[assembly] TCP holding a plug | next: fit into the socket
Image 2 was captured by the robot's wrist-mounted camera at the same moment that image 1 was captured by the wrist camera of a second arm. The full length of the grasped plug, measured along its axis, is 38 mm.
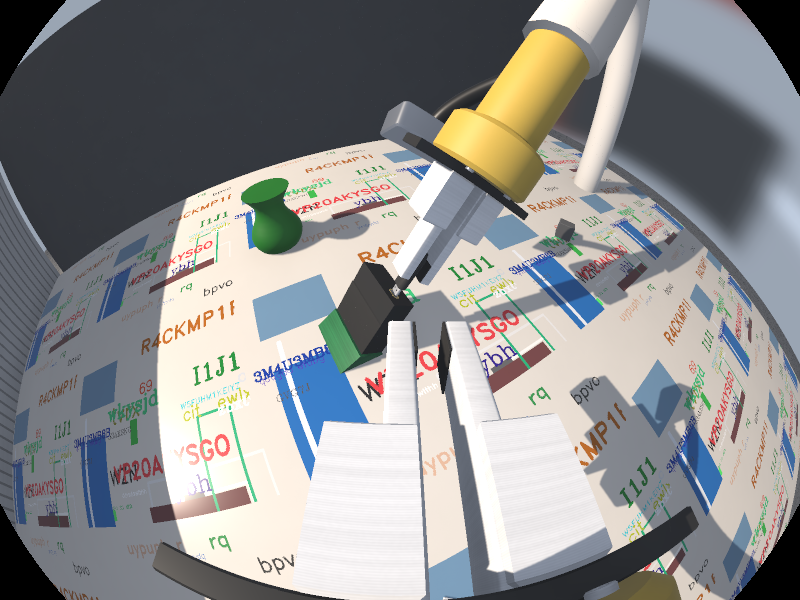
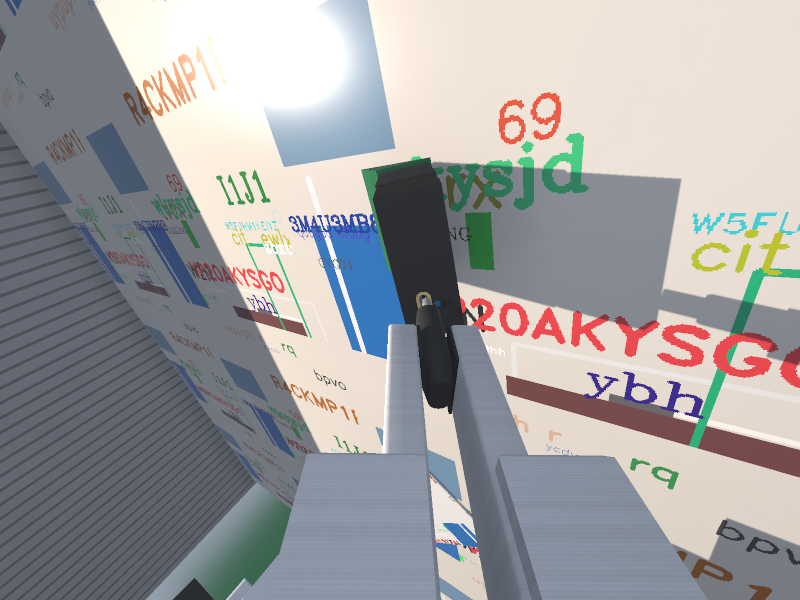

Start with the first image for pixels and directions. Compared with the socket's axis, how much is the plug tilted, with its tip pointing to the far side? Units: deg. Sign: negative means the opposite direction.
1

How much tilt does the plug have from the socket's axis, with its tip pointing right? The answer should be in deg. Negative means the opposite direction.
-2

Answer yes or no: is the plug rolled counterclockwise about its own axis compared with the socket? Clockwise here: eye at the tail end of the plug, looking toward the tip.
No

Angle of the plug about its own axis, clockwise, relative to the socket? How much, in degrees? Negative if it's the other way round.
14
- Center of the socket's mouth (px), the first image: [393, 293]
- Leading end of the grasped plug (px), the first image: [394, 292]
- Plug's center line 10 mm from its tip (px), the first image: [402, 282]
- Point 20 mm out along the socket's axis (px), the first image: [408, 272]
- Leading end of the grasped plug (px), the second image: [425, 308]
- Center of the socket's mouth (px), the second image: [425, 305]
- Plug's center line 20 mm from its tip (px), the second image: [431, 346]
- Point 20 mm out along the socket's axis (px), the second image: [430, 341]
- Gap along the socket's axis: 1.3 mm
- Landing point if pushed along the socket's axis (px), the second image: [425, 306]
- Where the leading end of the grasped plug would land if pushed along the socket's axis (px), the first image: [394, 293]
